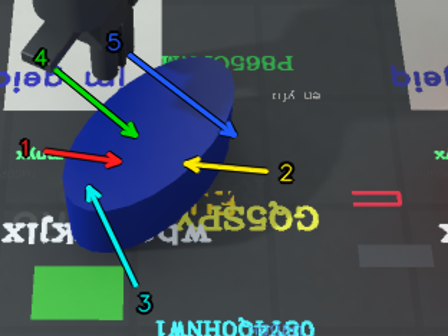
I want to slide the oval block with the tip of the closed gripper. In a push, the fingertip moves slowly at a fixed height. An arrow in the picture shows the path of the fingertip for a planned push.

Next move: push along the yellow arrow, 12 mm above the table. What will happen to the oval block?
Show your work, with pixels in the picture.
The push goes from (266, 171) to (186, 163).
In the picture, it goes mostly left.
The center of mass is at (151, 153). Projected to the push's height, it's at (151, 160).
The push's line passes through the center of mass.
Pushing left, through the center of mass, slides it with almost no turn.
Answer: It slides along with almost no turn.
